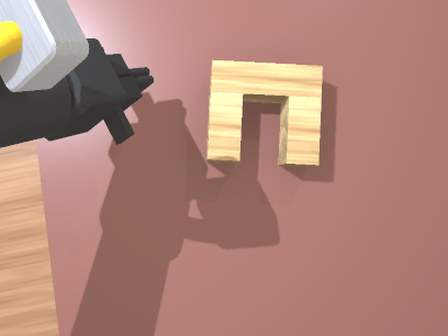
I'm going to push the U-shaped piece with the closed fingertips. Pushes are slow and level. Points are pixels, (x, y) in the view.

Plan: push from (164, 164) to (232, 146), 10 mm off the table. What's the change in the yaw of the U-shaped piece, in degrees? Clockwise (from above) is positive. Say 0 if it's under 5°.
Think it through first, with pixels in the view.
In the view, it goes mostly right.
The center of mass is at (262, 109).
The push's line passes below the center of mass.
Pushing right, below the center of mass, turns it counterclockwise.
Answer: -17
